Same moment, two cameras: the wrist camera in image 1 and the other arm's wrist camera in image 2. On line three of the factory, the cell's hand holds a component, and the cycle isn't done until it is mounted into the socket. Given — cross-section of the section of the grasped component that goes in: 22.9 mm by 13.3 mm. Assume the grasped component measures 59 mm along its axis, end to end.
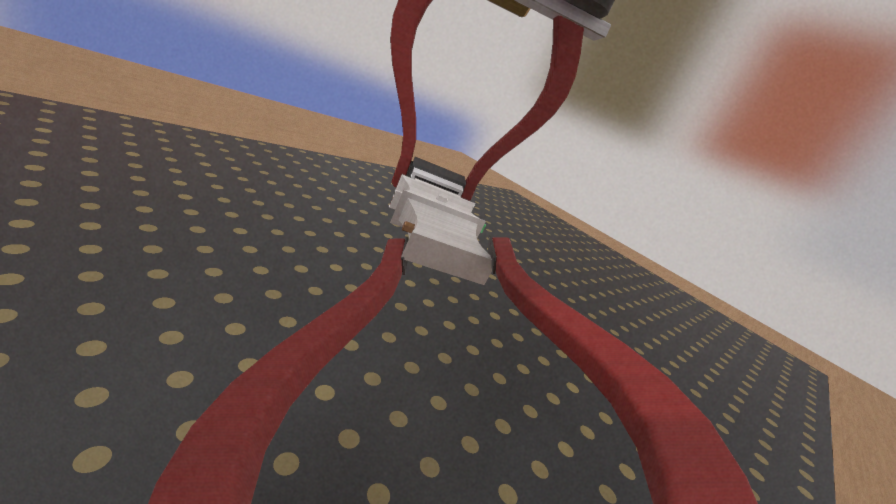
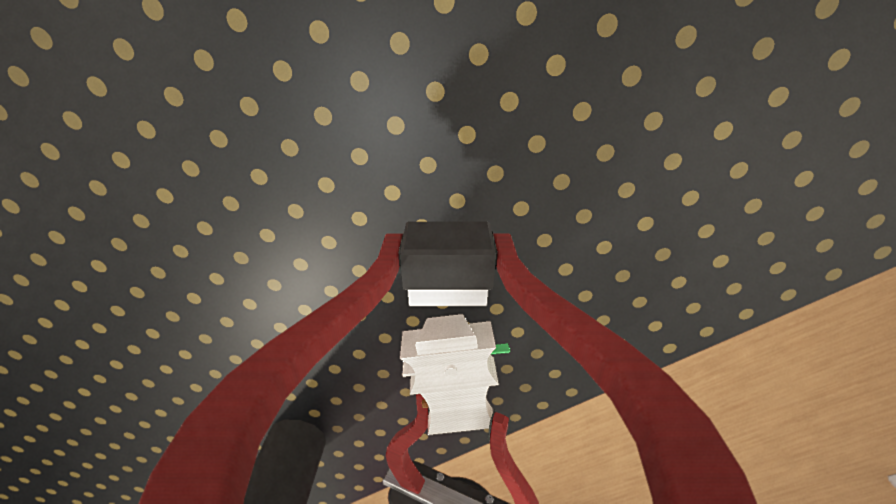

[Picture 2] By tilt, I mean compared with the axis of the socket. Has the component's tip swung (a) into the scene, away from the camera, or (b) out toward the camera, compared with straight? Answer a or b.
a
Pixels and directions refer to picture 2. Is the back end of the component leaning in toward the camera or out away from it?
toward
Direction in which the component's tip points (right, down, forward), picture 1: [-0.14, -0.46, 0.87]
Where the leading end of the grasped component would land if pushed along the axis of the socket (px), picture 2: (444, 296)
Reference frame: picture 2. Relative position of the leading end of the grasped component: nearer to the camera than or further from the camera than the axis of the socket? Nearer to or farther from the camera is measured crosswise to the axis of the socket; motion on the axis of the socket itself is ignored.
Nearer
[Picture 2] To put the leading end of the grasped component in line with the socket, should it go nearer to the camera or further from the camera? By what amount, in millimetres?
4.0 mm further
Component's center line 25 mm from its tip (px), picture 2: (452, 371)
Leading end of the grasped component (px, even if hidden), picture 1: (432, 199)
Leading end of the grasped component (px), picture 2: (445, 327)
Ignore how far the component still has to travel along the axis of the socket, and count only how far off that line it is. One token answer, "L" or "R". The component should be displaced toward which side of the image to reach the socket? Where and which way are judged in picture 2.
R
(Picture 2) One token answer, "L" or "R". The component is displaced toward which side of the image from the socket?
L
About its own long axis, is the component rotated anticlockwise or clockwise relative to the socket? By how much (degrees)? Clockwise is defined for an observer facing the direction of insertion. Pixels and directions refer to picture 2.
2.2° clockwise
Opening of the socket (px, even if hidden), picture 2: (448, 289)
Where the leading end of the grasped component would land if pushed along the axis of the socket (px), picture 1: (433, 188)
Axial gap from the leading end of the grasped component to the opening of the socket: 15.5 mm
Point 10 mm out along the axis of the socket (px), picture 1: (431, 203)
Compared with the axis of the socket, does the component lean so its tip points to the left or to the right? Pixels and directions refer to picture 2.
Left
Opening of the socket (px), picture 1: (432, 196)
